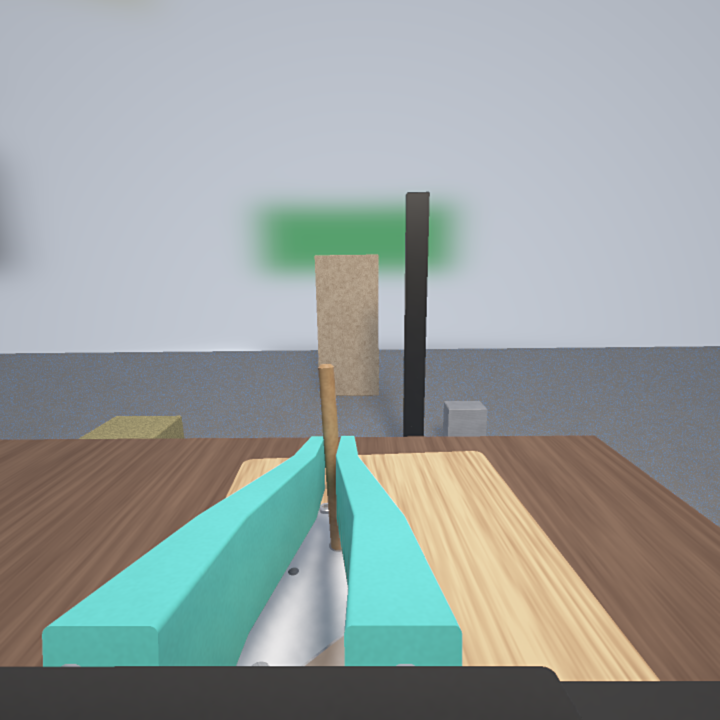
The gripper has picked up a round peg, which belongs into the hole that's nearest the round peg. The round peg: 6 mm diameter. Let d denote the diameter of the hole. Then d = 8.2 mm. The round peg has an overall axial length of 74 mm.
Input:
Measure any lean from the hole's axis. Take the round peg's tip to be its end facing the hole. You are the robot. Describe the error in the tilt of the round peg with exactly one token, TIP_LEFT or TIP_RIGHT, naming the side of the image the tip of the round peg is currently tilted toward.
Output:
TIP_RIGHT

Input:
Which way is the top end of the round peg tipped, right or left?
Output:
It's tipped left.

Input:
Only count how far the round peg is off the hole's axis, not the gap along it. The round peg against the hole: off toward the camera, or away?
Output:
toward the camera

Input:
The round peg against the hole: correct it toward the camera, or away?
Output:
away

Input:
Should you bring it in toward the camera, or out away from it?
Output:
Out away from it

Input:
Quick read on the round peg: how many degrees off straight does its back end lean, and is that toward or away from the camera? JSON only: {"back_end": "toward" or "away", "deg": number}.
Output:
{"back_end": "away", "deg": 7}

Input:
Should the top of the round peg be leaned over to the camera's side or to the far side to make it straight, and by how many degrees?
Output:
To the camera's side, 7 degrees.
